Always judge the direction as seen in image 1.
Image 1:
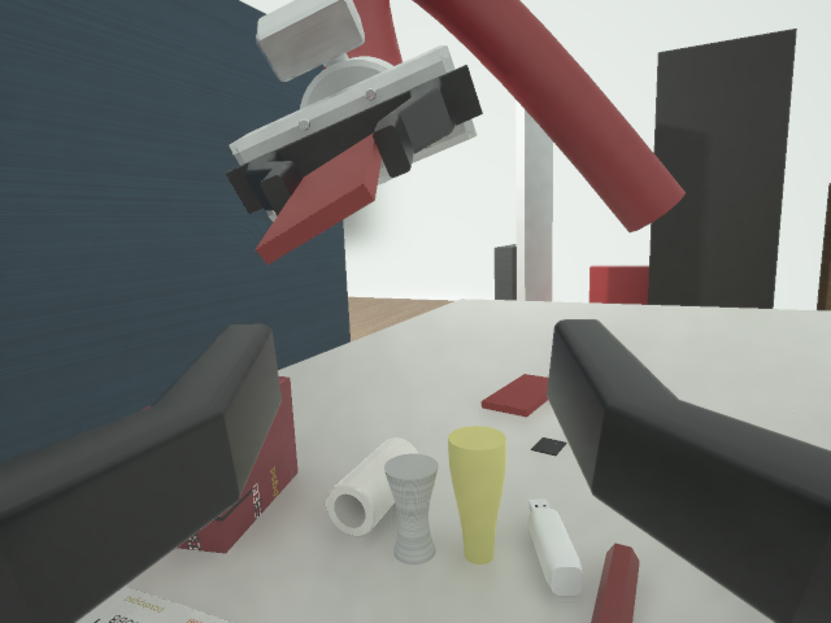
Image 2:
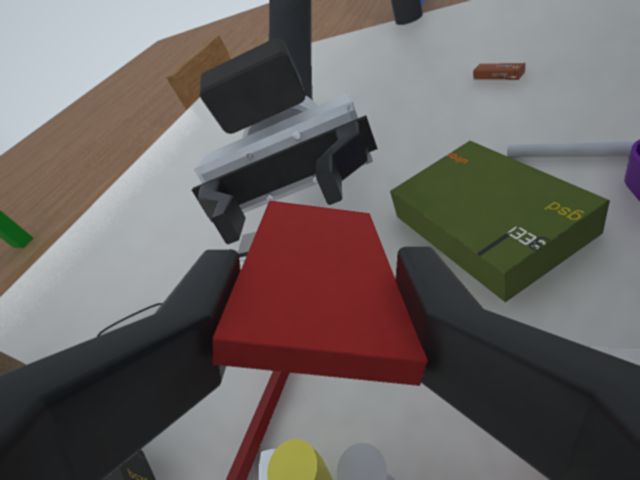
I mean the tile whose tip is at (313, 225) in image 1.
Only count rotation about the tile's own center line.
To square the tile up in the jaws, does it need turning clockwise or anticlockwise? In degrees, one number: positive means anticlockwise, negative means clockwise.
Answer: -8.4
